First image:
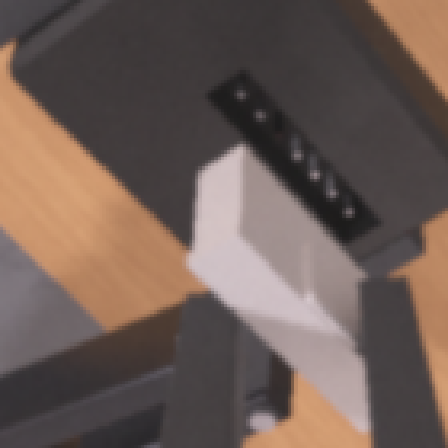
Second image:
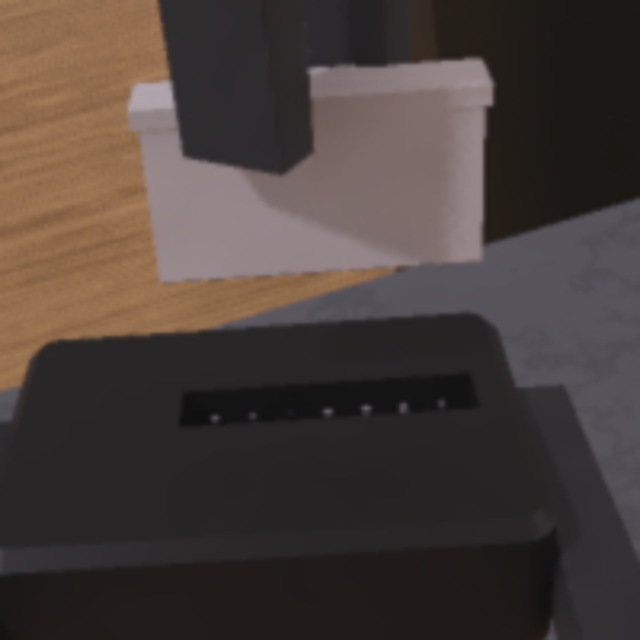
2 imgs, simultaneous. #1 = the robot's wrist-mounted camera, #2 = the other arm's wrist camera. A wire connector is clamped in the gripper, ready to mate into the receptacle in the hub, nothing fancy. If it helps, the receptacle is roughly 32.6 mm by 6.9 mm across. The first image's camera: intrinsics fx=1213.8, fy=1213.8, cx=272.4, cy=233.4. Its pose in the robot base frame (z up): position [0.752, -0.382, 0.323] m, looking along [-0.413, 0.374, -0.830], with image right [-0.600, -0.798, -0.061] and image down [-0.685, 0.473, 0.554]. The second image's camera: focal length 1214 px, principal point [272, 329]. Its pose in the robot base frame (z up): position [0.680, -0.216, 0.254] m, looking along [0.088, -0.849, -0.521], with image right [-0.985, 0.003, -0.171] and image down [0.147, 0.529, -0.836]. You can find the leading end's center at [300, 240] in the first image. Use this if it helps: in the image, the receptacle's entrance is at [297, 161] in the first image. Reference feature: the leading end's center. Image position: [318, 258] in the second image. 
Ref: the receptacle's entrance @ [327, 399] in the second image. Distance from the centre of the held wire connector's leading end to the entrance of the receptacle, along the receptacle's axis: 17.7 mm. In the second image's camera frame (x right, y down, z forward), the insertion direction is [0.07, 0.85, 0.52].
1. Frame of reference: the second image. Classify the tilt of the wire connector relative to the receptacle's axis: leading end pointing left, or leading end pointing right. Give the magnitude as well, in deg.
0 degrees
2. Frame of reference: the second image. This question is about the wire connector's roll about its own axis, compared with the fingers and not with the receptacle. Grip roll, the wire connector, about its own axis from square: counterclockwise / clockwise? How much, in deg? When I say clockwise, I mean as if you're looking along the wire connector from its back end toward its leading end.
counterclockwise, 32 degrees
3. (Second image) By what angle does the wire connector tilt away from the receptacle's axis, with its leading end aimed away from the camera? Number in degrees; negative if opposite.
0
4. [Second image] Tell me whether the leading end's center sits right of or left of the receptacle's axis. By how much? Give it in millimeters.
0.0 mm
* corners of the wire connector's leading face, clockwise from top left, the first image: [199, 171], [242, 143], [393, 303], [352, 326]
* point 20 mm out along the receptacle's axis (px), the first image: [300, 251]
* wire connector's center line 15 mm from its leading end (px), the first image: [303, 318]
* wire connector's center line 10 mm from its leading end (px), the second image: [313, 169]
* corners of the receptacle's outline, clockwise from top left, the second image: [182, 391], [470, 372], [480, 408], [178, 427]
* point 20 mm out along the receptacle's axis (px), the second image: [317, 238]
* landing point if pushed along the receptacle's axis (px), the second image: [327, 399]
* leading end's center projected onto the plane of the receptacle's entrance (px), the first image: [297, 161]
